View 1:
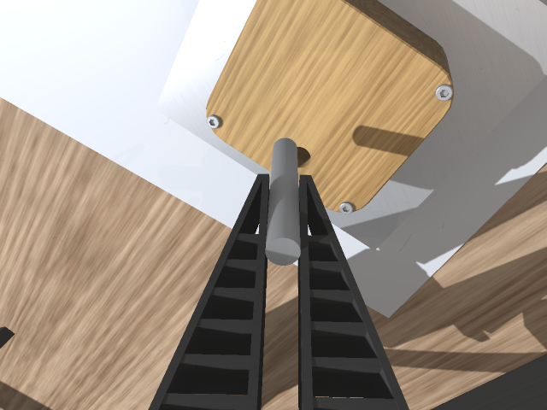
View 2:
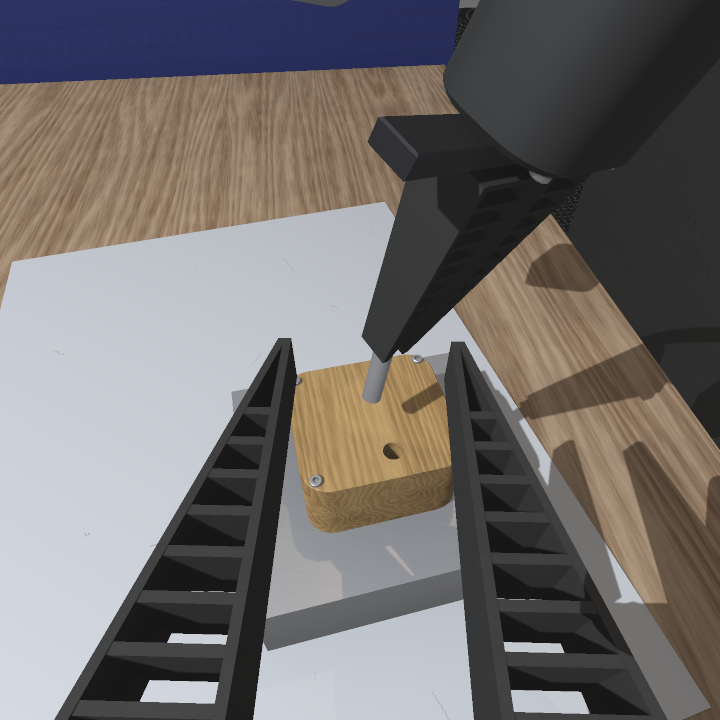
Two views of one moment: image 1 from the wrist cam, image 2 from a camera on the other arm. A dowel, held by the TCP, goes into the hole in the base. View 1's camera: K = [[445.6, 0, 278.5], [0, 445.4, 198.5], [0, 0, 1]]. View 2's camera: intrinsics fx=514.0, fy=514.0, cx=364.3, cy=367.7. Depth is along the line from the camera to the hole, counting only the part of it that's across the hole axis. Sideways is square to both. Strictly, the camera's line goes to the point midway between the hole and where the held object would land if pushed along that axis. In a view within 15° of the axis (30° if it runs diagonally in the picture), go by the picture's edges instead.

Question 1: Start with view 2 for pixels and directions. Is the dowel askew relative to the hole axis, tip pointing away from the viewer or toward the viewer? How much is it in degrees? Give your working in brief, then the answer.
Tip at (371, 396)
10 mm back along its center line: (376, 377)
If it were straight, that would be at (371, 380)
The difference has a component of 3.2 px away from the viewer
At about 2.0 px/mm, that's 3.2 / 2.0 = 1.6 mm
Its tail end leans asin(1.6 / 10) = 9° that way, so its tip points toward the viewer
Answer: 9° toward
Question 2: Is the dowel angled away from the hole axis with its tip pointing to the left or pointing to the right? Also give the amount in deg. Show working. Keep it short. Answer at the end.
Tip at (371, 396)
10 mm back along its center line: (376, 377)
If it were straight, that would be at (371, 380)
The difference has a component of 4.6 px to the right
At about 2.64 px/mm, that's 4.6 / 2.64 = 1.7 mm
Its tail end leans asin(1.7 / 10) = 10° that way, so its tip points to the left
Answer: 10° left
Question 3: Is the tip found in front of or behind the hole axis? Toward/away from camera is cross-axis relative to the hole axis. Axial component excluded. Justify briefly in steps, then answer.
View 2: tip at (371, 396), hole at (393, 450)
View 1: tip at (285, 148), hole at (299, 157)
Let g be the gap along the axis, d the offset away from view 2's camera, and s the offset to the right in view 2
s ≈ -9.8 mm
In view 2 it looks 20.0 mm out along the axis: 0.55 g + 0.84 d + 0.03 s = 20.0
In view 1 it looks -0.3 mm out along the axis: 0.47 g - 0.8 d + 0.36 s = -0.3
Solving: g = 22.7 mm, d = 9.3 mm
Answer: Behind
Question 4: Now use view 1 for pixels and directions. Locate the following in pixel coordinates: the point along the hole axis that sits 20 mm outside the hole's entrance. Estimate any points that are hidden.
(286, 183)
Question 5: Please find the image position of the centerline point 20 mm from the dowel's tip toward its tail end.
(284, 181)
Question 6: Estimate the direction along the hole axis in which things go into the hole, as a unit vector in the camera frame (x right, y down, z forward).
[0.26, -0.50, 0.83]
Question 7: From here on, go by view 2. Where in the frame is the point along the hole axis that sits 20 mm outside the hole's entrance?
(395, 421)
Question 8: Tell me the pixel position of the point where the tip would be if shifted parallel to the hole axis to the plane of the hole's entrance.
(370, 430)
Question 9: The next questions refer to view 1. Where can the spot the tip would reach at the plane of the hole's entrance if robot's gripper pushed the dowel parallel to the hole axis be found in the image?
(301, 122)
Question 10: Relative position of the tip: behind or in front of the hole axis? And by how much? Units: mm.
12.4 mm in front
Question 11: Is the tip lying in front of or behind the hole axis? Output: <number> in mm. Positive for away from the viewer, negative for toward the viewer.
-12.4
